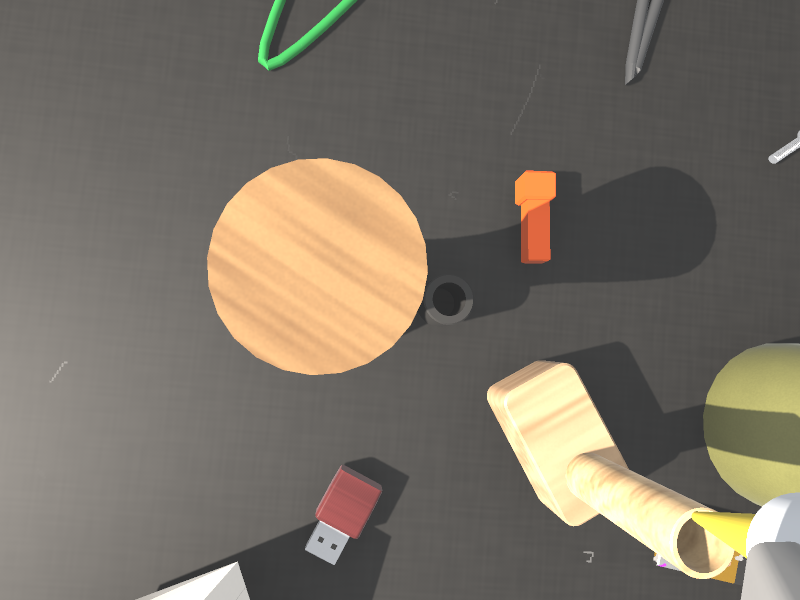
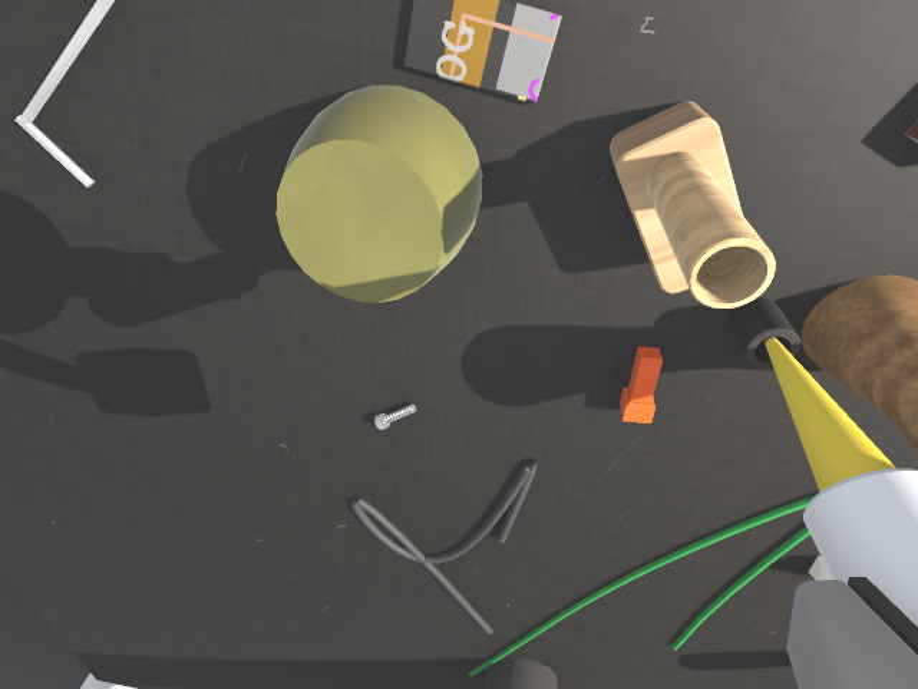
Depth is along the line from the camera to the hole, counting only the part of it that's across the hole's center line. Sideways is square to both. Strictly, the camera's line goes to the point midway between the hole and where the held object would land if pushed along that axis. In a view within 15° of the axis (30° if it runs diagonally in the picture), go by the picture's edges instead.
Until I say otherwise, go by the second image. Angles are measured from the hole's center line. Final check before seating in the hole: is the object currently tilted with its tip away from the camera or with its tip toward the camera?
It is tilted with its tip 12° toward the camera.
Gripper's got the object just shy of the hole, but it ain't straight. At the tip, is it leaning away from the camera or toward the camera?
Toward
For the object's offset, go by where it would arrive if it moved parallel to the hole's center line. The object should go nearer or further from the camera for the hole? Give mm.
Nearer, 11.7 mm.
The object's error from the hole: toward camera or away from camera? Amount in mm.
Away from camera, 11.7 mm.
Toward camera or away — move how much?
11.7 mm toward the camera.
